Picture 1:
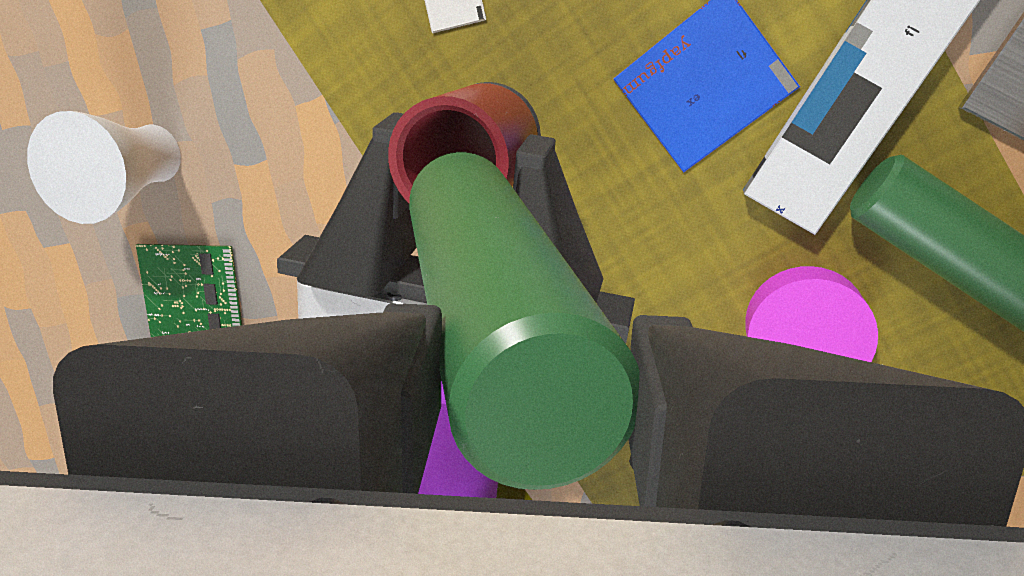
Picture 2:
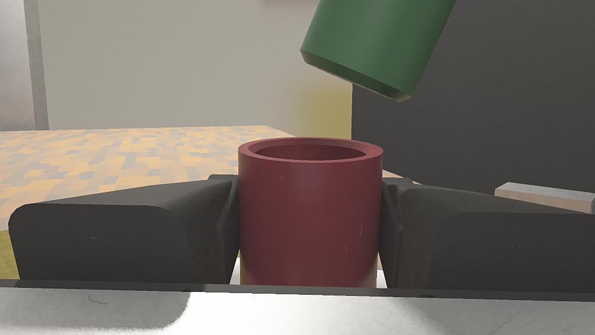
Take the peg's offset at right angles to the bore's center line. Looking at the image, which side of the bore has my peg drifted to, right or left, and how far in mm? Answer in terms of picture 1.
Right, 7.9 mm
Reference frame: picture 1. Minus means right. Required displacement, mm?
7.9 mm
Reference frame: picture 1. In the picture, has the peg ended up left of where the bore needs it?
No
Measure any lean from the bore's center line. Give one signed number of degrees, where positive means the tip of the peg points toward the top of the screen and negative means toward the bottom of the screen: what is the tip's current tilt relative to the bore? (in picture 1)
2
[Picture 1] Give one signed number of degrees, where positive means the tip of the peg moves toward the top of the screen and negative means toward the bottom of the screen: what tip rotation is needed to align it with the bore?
-2
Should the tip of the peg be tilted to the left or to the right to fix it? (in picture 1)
The tip should be tilted to the right.
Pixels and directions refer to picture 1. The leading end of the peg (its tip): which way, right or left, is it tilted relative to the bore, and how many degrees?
Left, 22°
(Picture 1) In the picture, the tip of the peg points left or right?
left
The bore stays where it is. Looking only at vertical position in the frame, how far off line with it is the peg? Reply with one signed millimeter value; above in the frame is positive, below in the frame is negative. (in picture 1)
-7.8 mm
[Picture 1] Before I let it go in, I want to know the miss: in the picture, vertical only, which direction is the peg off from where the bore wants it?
Down
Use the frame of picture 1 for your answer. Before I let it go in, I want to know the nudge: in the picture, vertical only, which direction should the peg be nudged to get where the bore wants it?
Up
